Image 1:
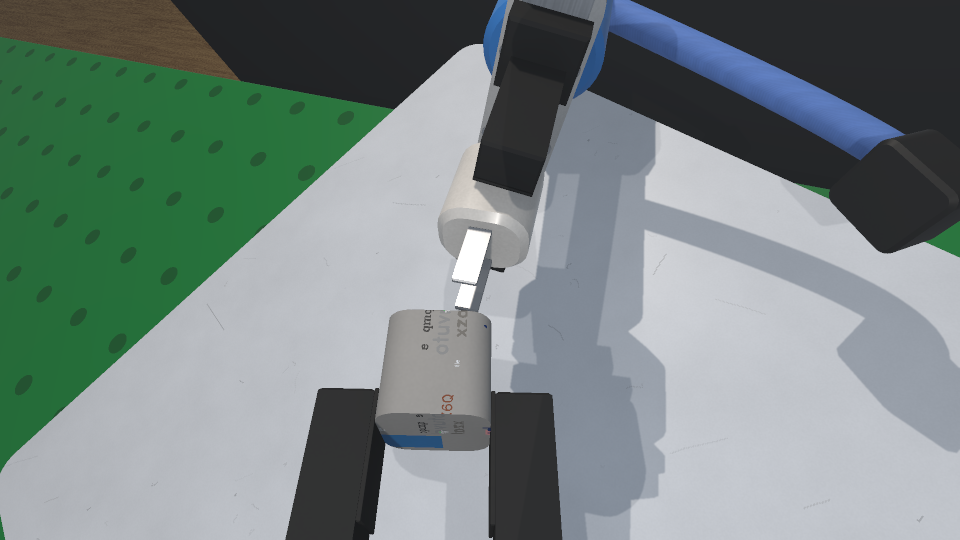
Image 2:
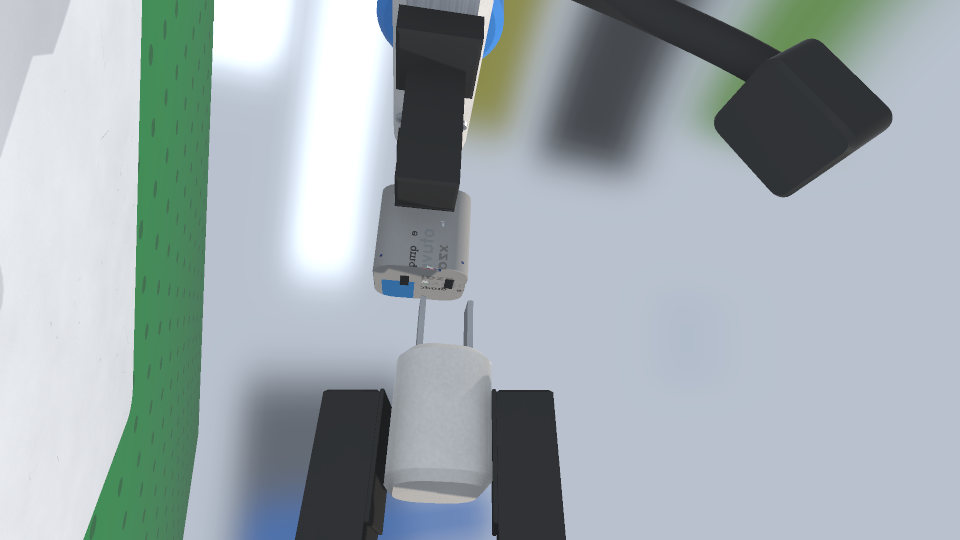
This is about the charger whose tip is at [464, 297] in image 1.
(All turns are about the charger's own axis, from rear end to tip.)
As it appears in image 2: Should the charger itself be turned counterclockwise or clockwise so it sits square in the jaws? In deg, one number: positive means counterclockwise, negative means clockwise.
11
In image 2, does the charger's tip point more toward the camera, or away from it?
Away
